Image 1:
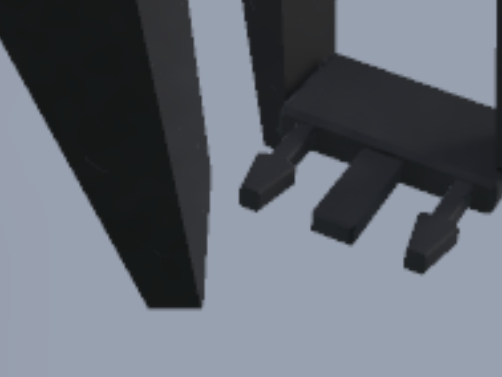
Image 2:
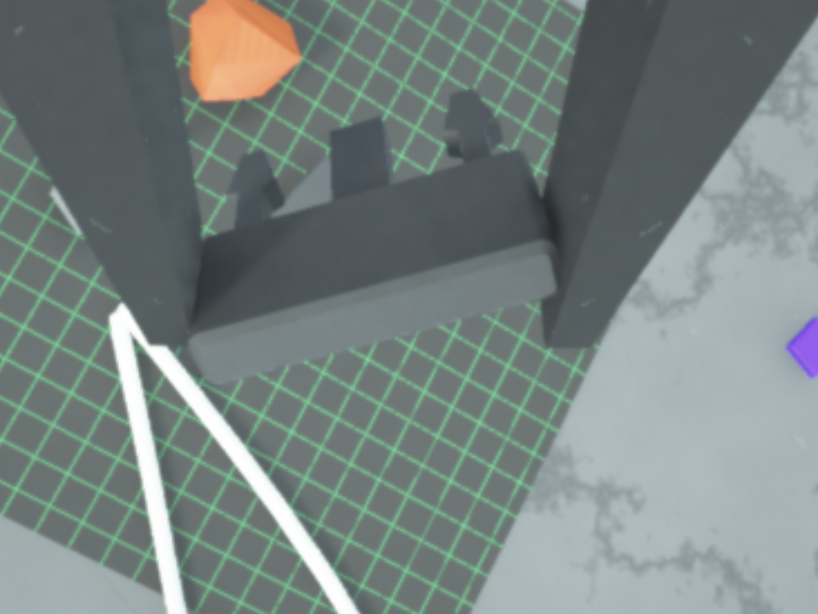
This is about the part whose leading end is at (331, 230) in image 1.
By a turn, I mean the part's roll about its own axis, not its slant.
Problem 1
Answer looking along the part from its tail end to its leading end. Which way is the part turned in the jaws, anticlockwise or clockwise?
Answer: anticlockwise
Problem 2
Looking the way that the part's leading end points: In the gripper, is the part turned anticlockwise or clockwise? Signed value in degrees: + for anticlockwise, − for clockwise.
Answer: 18
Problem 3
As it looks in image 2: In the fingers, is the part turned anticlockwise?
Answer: yes
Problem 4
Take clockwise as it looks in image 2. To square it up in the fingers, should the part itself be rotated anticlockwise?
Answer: no
